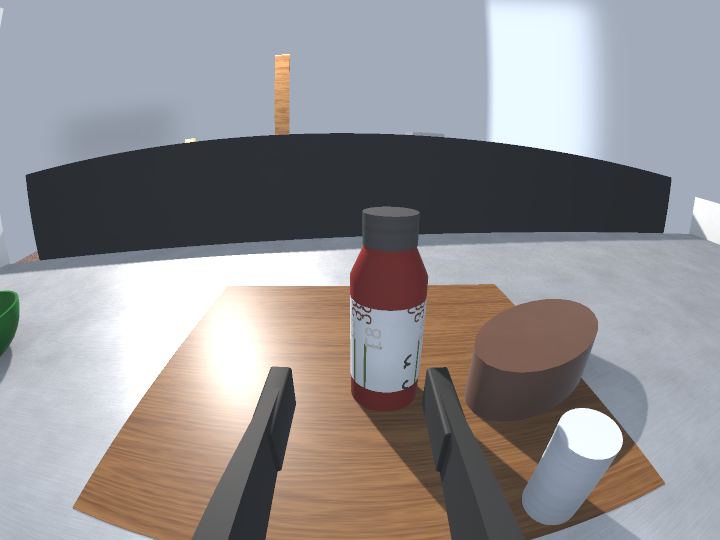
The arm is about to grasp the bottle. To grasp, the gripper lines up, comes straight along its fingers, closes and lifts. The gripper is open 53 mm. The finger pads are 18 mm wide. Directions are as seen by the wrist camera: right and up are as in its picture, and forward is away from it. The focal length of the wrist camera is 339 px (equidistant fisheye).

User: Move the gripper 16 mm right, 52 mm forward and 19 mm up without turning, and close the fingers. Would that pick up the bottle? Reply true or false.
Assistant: true
